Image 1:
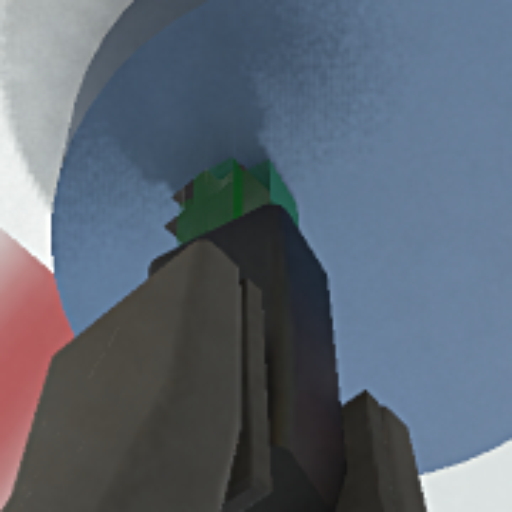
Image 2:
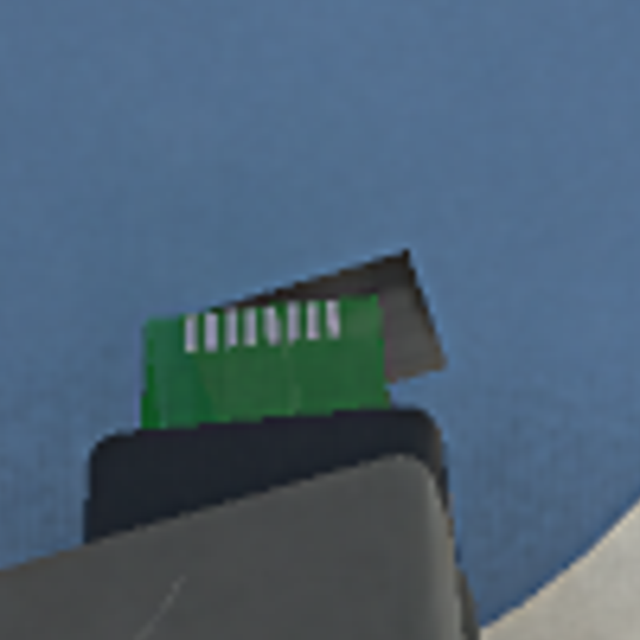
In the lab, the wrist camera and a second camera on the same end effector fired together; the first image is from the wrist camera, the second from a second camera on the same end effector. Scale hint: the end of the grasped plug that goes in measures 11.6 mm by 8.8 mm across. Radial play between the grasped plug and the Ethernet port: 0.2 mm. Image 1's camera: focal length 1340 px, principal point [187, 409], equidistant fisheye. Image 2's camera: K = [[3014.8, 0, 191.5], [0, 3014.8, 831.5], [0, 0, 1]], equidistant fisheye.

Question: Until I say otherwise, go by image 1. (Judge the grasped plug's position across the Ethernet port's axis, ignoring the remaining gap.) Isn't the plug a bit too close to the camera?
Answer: Yes
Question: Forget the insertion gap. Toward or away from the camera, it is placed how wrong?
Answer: Too much toward the camera
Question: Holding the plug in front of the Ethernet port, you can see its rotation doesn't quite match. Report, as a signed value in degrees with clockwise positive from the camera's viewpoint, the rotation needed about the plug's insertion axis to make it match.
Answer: -13 degrees
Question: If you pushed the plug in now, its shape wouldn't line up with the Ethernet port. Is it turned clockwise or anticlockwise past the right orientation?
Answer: It's turned clockwise past it.
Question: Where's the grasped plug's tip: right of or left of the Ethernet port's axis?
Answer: right
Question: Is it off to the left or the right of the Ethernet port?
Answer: right
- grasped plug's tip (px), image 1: [238, 202]
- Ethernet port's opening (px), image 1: [222, 215]
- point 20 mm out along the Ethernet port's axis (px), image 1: [223, 313]
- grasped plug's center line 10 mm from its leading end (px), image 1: [238, 247]
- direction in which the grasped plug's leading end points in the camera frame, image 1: [0.03, -0.61, 0.79]
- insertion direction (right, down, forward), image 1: [0.02, -0.62, 0.79]
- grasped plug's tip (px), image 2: [268, 361]
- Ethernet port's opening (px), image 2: [314, 342]
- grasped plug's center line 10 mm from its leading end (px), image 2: [271, 465]
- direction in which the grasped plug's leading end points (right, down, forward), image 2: [0.00, -0.62, 0.78]
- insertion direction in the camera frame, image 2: [0.01, -0.61, 0.79]
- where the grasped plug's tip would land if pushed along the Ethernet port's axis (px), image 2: [268, 359]
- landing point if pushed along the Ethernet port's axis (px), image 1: [238, 201]
